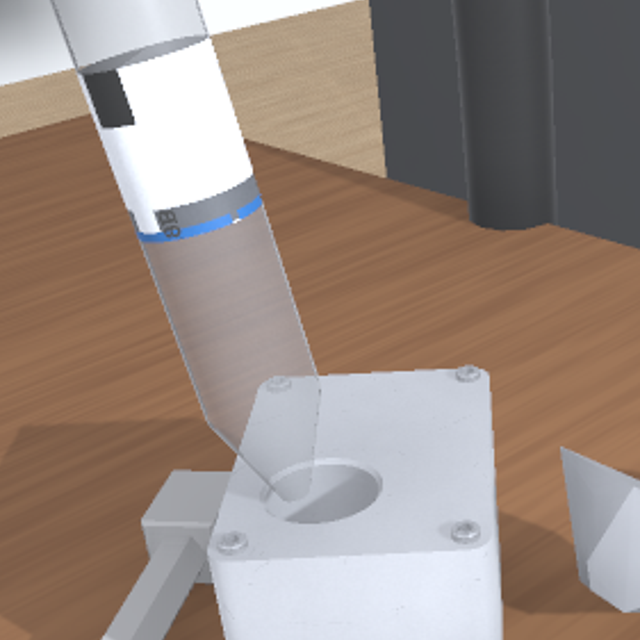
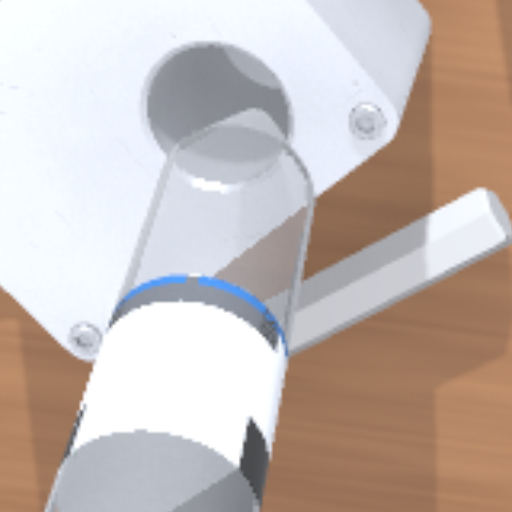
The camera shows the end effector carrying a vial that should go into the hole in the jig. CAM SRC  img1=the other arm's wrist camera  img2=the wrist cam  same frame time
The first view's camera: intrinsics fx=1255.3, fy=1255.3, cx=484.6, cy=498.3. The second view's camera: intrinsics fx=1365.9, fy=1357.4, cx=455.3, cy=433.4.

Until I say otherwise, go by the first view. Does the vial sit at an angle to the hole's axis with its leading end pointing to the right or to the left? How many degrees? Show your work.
Leading end at (295, 494)
50 mm back along its center line: (223, 284)
If it were straight, that would be at (262, 284)
The difference has a component of 38.9 px to the left
At about 5.0 px/mm, that's 38.9 / 5.0 = 7.8 mm
Its back end leans asin(7.8 / 50) = 9° that way, so its leading end points to the right
=> right, 9 degrees

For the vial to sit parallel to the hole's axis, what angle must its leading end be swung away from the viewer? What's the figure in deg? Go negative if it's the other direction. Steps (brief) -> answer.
If it were straight, the vial would be seen about 59° from end-on
It's seen about 65° from end-on
Its back end leans 65 - 59 = 6° away from the viewer, so its leading end points toward the viewer
=> 6

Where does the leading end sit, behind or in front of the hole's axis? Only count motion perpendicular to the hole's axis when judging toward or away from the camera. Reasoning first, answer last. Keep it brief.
The first view: leading end at (295, 494), hole at (321, 489)
The second view: leading end at (255, 124), hole at (216, 118)
Let g be the gap along the axis, d the offset away from the first view's camera, and s the offset to the right in the first view
s ≈ -5.8 mm
In the first view it looks -0.2 mm out along the axis: 0.86 g + 0.52 d + 0.01 s = -0.2
In the second view it looks -3.1 mm out along the axis: 0.4 g + 0.91 d - 0.05 s = -3.1
Solving: g = 2.8 mm, d = -5.0 mm
=> in front
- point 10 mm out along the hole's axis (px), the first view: (315, 451)
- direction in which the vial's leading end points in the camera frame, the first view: [0.22, 0.85, 0.47]
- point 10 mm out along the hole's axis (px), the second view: (203, 137)
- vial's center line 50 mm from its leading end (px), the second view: (213, 289)
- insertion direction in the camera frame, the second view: [0.08, -0.53, 0.84]
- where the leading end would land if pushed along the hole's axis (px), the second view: (258, 119)
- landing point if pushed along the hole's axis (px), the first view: (297, 504)

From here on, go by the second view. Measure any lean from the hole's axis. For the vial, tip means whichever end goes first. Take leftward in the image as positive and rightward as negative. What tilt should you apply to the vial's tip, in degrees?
-3°

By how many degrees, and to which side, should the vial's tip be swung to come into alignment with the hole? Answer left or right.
3 degrees, right
